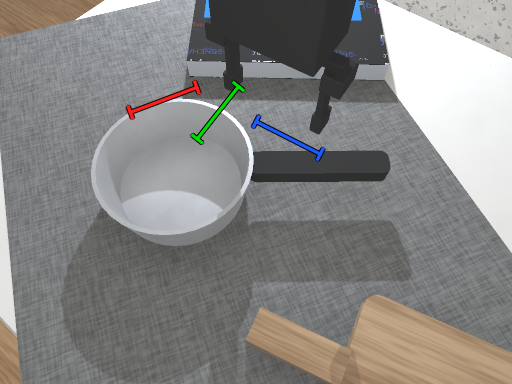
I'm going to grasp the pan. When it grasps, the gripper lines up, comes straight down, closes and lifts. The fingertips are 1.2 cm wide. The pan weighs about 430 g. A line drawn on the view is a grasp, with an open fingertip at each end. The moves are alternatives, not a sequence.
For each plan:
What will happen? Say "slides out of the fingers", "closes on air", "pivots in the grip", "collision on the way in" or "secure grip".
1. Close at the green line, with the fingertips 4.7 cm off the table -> closes on air
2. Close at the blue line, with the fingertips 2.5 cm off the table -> collision on the way in
